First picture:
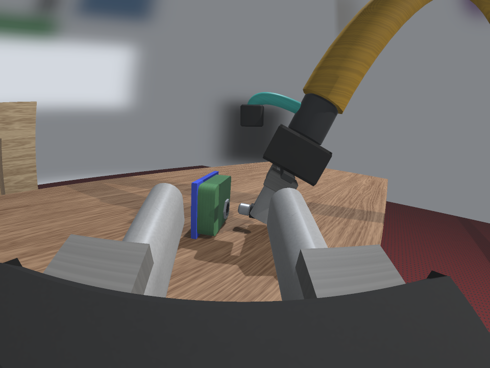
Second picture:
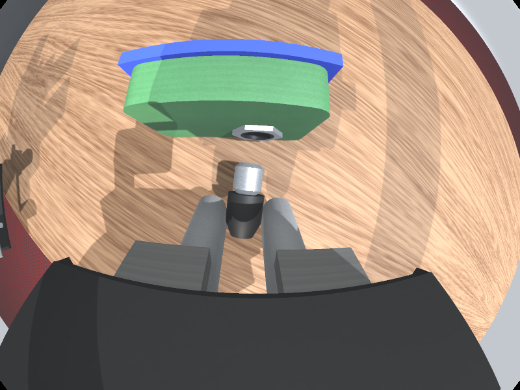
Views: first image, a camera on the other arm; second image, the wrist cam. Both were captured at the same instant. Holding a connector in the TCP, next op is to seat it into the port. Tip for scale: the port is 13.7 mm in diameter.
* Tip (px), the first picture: (238, 208)
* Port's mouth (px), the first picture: (227, 208)
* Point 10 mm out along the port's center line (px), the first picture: (235, 209)
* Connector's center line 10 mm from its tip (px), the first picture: (247, 209)
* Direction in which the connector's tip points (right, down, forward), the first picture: [-0.97, -0.16, 0.19]
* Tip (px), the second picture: (250, 163)
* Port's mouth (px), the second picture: (257, 136)
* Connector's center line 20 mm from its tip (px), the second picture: (244, 206)
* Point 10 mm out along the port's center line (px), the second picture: (256, 156)
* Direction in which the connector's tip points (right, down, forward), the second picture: [0.13, -0.99, -0.10]
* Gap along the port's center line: 14.0 mm
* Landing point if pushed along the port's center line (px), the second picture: (251, 133)
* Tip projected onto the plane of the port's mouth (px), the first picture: (227, 206)
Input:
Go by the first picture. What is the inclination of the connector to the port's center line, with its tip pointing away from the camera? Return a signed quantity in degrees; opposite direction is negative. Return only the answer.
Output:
+3
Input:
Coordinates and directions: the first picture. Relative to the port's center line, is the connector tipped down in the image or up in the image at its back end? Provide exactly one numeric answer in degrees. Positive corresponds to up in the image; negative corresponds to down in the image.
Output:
-4
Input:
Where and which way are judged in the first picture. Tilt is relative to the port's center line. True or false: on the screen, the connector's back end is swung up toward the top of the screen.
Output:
False
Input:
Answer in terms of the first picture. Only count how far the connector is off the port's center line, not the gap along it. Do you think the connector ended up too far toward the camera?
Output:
Yes
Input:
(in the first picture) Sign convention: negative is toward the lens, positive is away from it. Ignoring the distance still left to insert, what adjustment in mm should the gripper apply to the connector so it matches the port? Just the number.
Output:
3.9
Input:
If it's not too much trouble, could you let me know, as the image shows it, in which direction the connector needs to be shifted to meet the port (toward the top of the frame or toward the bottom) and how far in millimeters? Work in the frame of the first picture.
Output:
Toward the bottom of the frame, 2.5 mm
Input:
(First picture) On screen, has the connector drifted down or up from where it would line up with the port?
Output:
Up
